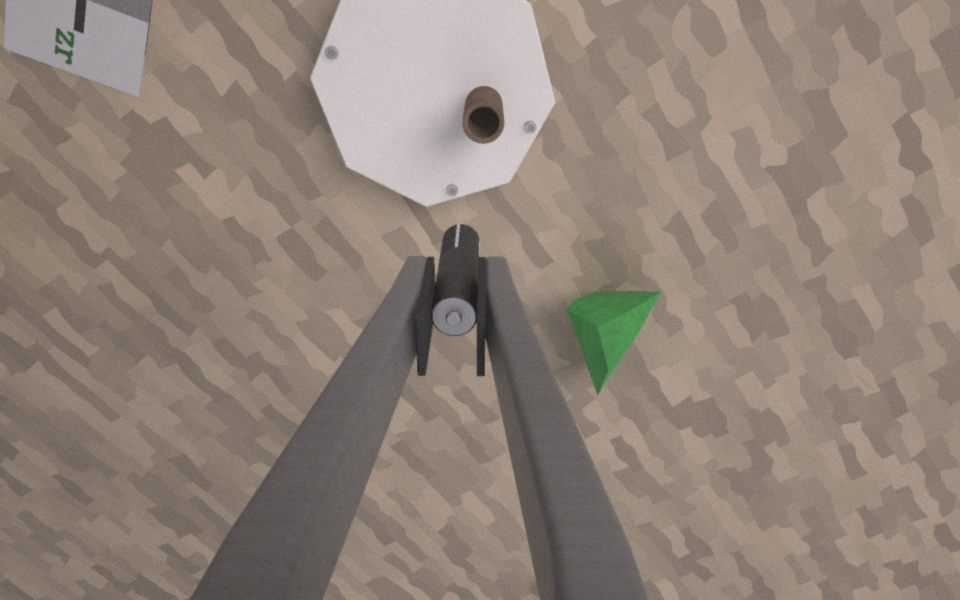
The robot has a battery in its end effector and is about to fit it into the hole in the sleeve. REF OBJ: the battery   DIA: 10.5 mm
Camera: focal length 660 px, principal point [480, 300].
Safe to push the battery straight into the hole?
No. Move the battery 5.8 mm to the right and 18.2 mm toward the top of the picture. Then guide it straight in.
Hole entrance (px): [483, 123]
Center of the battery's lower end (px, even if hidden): [461, 240]
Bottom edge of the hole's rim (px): [483, 138]
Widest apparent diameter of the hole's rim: 31 px
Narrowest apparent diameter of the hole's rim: 31 px
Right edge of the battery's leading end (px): [479, 241]
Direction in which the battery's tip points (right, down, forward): [0.01, -0.46, 0.89]
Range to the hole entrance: 24.4 cm
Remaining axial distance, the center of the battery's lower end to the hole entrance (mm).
Unclear when looking along the axis: roughly 59 to 85 mm. A look from the side would help.
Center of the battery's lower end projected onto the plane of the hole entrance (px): [467, 172]
